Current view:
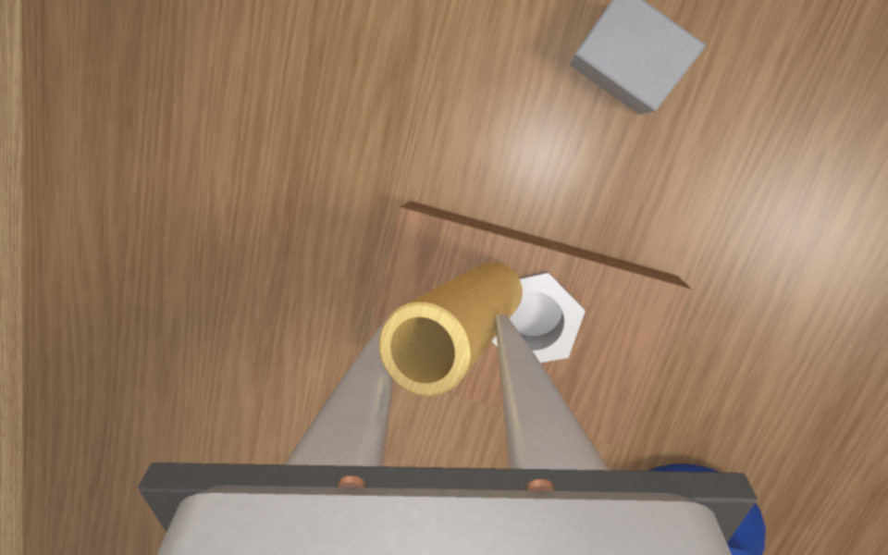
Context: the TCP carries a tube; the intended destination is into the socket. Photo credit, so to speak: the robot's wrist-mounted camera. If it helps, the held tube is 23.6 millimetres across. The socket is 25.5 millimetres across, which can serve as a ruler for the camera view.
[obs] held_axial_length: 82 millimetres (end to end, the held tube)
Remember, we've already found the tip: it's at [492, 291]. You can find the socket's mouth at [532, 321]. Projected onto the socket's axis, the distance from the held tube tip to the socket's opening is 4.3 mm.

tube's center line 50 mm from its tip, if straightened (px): [479, 338]
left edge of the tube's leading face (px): [464, 286]
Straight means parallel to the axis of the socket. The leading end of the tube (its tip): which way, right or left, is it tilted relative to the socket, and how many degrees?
Right, 8°
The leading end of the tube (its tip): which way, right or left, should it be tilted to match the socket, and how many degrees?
Left, 8°
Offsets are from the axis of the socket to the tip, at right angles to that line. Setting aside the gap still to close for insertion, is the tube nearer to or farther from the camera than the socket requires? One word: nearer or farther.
nearer
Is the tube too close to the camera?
Yes.
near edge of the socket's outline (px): [536, 291]
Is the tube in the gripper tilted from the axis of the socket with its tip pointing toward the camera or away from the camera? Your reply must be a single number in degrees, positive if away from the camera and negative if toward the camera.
5
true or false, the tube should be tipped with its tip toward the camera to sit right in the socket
true
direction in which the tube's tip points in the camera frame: [0.30, -0.15, 0.94]
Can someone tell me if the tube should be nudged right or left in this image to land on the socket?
It should be nudged right.
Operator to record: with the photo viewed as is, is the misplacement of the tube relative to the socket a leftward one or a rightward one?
Leftward
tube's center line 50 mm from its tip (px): [458, 320]
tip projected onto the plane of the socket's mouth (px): [493, 288]
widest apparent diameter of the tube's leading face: 60 px
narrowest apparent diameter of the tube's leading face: 57 px
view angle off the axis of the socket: 20 deg
